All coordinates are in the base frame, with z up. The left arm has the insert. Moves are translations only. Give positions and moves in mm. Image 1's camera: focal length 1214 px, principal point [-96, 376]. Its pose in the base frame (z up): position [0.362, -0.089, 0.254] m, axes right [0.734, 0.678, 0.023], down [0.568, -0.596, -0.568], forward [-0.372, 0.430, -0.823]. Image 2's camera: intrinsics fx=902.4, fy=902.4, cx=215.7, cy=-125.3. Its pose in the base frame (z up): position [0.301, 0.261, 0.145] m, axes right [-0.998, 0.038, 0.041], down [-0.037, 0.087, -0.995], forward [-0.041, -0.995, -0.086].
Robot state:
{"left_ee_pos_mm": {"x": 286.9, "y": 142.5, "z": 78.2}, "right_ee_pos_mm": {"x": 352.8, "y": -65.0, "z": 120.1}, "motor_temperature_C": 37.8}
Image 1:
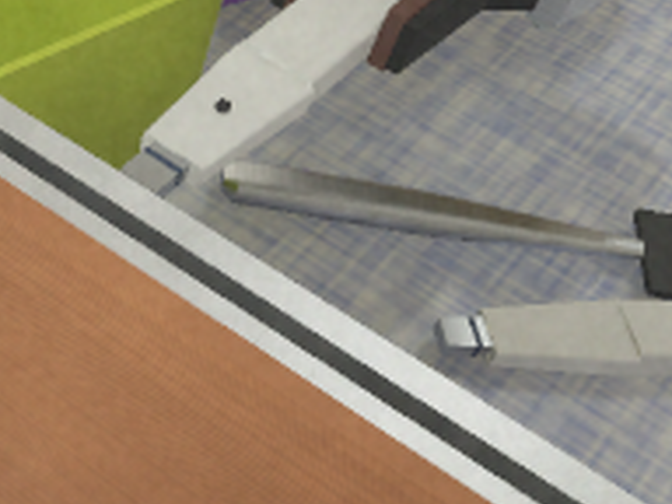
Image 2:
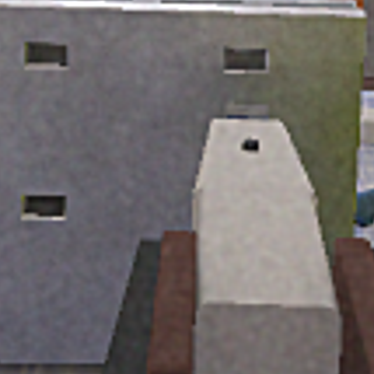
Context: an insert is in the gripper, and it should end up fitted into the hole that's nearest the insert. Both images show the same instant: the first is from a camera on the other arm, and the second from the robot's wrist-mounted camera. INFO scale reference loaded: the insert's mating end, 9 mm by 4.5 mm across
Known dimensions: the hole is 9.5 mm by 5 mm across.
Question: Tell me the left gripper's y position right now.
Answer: 142.5

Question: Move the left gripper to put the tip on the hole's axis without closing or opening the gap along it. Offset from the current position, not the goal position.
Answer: {"x": -0.9, "y": 0.0, "z": 7.3}
